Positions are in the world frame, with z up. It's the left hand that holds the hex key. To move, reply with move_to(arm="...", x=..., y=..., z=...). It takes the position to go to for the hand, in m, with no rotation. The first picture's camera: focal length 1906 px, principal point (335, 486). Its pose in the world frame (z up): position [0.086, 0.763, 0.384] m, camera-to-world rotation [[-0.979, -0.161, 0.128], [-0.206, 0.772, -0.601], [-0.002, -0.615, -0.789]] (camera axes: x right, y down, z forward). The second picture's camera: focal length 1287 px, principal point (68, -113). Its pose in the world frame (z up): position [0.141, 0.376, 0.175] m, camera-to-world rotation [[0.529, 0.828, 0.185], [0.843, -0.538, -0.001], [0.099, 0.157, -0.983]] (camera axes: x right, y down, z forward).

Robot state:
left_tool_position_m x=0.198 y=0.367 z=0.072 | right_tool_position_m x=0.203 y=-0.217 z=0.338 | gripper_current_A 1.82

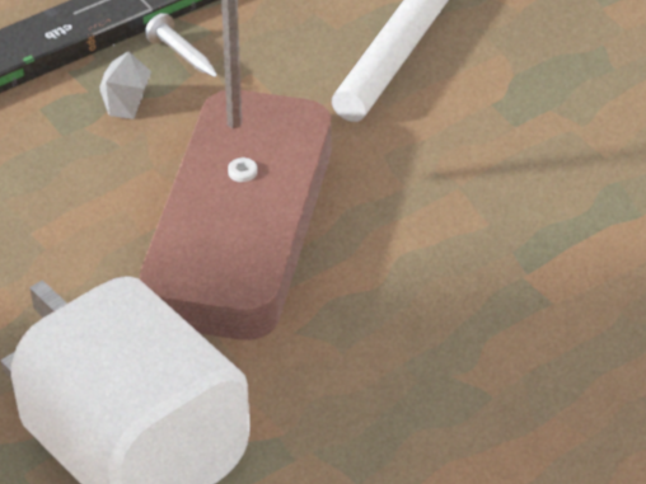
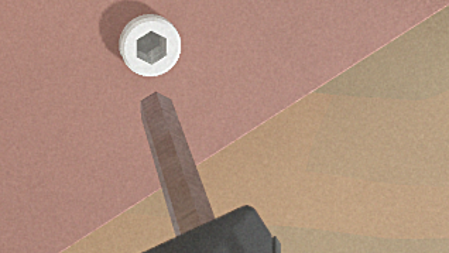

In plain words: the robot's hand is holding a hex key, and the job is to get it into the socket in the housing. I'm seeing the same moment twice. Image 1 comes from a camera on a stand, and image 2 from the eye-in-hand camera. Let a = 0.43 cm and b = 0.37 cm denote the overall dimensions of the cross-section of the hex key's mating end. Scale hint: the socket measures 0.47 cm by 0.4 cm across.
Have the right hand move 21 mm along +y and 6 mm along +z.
move_to(arm="right", x=0.203, y=-0.196, z=0.344)
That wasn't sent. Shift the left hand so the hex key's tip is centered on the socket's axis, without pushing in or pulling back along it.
move_to(arm="left", x=0.195, y=0.370, z=0.072)
